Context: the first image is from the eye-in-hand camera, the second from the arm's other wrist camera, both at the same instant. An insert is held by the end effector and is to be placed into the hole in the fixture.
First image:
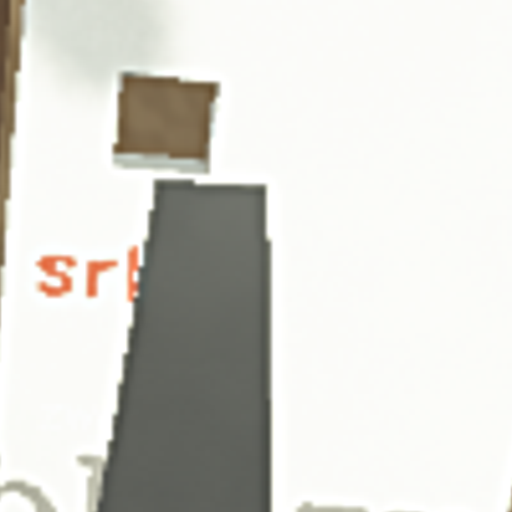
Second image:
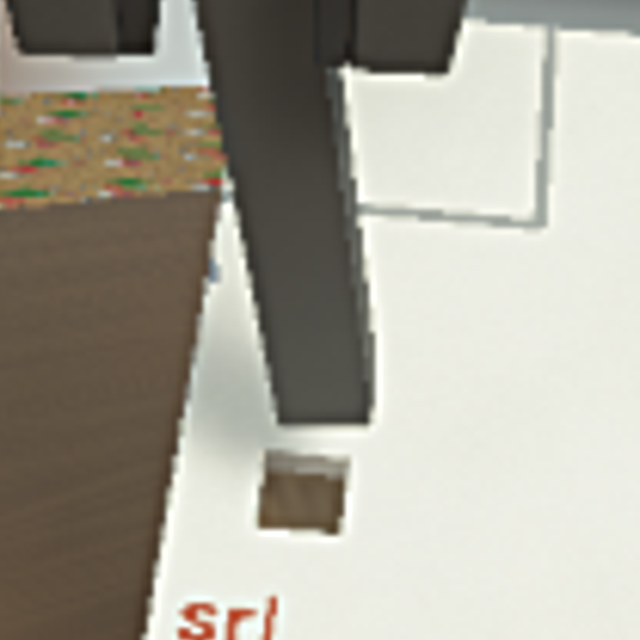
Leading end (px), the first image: (209, 234)
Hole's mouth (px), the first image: (165, 125)
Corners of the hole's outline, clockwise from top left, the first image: (121, 73), (220, 82), (208, 176), (111, 167)
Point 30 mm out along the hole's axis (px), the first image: (179, 246)
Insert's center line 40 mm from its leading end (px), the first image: (190, 473)
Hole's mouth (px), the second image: (302, 491)
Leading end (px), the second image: (327, 386)
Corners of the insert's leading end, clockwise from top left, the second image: (283, 347), (375, 346), (373, 426), (278, 427)
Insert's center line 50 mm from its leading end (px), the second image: (272, 43)
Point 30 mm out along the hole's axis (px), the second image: (299, 343)
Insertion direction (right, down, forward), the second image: [-0.01, 0.57, 0.82]
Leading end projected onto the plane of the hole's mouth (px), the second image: (327, 502)
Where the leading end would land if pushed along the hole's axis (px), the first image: (194, 138)

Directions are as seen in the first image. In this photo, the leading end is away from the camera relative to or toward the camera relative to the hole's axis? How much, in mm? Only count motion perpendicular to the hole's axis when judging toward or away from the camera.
Away, 1.7 mm

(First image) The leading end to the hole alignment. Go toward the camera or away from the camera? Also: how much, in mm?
Toward, 1.7 mm

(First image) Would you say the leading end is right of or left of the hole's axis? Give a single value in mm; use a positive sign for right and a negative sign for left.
2.5

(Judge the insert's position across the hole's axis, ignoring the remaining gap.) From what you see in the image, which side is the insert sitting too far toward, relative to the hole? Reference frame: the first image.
The right

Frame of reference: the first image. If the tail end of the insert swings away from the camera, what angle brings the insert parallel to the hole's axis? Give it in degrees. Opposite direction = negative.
2

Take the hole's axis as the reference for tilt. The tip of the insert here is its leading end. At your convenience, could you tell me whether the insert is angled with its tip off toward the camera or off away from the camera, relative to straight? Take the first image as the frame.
Away
